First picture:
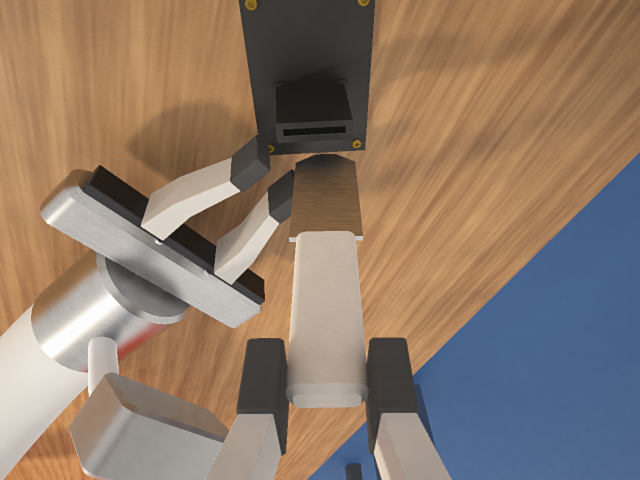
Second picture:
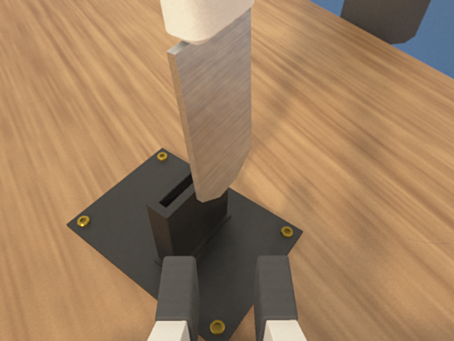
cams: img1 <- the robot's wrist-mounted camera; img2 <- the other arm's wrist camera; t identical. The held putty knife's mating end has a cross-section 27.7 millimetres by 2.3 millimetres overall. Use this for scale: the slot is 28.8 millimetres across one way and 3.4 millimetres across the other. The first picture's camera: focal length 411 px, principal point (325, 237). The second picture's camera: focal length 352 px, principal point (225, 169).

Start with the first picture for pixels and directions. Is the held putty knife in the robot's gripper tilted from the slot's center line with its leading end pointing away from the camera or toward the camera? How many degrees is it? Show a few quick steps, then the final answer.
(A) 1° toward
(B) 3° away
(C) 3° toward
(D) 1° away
If it were straight, the held putty knife would be seen about 34° from end-on
It's seen about 31° from end-on
Its tail end leans 34 - 31 = 3° toward the camera, so its leading end points away from the camera
Answer: B
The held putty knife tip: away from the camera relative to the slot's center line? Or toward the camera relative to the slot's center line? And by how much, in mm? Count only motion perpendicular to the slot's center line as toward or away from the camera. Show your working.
The first picture: leading end at (325, 155), slot at (314, 131)
The second picture: leading end at (226, 186), slot at (190, 178)
Let g be the gap along the axis, d the offset away from the first picture's camera, and s the offset to the right in the first picture
s ≈ 3.5 mm
In the first picture it looks 11.5 mm out along the axis: 0.51 g + 0.86 d - 0.02 s = 11.5
In the second picture it looks -3.8 mm out along the axis: 0.65 g - 0.47 d + 0.6 s = -3.8
Solving: g = 0.5 mm, d = 13.2 mm
Answer: Away, 13.2 mm
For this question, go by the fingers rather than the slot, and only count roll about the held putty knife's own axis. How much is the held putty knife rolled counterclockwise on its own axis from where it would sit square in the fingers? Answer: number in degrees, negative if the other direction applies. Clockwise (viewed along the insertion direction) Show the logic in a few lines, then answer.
Across its leading end, its midline runs from (315, 155) to (335, 154)
Square in the fingers, that would run from (315, 155) to (335, 155)
So it's rolled about 1° counterclockwise
Answer: +1
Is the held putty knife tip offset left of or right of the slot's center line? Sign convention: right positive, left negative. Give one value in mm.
+3.5
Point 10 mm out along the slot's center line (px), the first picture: (316, 143)
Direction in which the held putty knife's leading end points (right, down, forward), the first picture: [0.00, -0.68, 0.74]
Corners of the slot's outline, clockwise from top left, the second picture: (158, 202), (211, 153), (218, 157), (166, 207)
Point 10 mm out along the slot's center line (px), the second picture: (188, 159)
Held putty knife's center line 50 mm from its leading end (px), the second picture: (215, 61)
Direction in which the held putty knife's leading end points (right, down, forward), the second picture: [0.06, 0.64, 0.76]
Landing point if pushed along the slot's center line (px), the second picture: (226, 187)
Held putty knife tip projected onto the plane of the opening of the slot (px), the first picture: (325, 154)
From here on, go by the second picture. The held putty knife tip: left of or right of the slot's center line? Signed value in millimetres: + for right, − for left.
+12.9
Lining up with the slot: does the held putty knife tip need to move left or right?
Left
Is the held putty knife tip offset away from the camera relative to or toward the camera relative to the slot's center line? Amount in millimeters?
Toward, 4.4 mm
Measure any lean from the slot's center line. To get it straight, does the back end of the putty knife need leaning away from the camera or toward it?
Away from the camera
